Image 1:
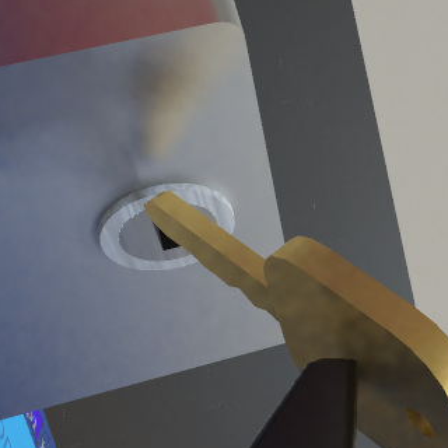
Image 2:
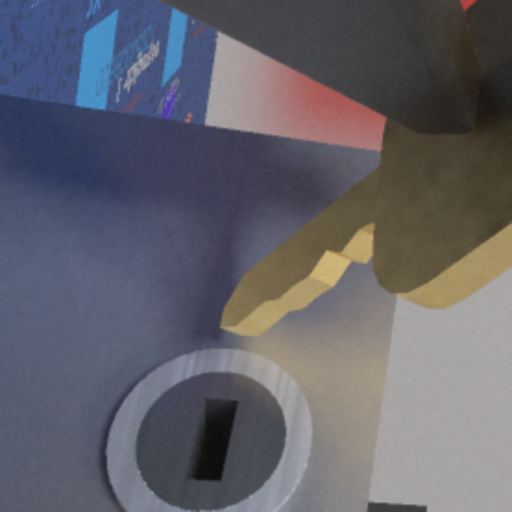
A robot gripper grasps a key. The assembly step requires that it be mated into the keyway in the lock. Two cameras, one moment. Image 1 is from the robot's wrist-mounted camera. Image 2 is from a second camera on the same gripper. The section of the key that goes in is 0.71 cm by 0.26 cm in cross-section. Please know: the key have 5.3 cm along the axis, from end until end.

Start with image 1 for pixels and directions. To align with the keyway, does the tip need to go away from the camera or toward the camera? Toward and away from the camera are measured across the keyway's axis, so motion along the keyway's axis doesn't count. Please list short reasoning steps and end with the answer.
Image 1: tip at (153, 204), keyway at (168, 232)
Image 2: tip at (233, 322), keyway at (212, 439)
Let g be the gap along the axis, d the offset away from image 1's camera, and s the offset to the right in image 1
s ≈ -1.1 mm
In image 1 it looks -3.8 mm out along the axis: 0.82 g + 0.58 d = -3.8
In image 2 it looks 10.6 mm out along the axis: 0.29 g - 0.91 d - 0.3 s = 10.6
Solving: g = 2.7 mm, d = -10.4 mm
Answer: Away
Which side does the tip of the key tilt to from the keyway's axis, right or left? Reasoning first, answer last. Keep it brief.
Tip at (153, 204)
30 mm back along its center line: (318, 327)
If it were straight, that would be at (200, 419)
The difference has a component of 133.0 px right
At about 9.23 px/mm, that's 133.0 / 9.23 = 14.4 mm
Its rear end leans asin(14.4 / 30) = 29° that way, so its tip points left
Answer: Left
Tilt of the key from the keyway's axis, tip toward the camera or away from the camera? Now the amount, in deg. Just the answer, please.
14° away
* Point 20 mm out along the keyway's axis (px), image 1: (197, 360)
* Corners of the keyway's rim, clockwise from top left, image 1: (151, 219), (174, 214), (185, 245), (163, 250)
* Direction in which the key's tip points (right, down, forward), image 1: [-0.75, -0.48, 0.46]
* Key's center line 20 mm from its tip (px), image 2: (359, 224)
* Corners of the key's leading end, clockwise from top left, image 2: (223, 308), (247, 317), (244, 336), (220, 327)
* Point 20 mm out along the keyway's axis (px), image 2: (210, 362)
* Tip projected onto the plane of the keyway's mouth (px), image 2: (233, 333)
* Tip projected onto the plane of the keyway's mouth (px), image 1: (150, 187)
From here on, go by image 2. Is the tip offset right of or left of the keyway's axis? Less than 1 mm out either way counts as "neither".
Right
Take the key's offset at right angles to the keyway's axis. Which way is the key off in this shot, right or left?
It's off to the right.
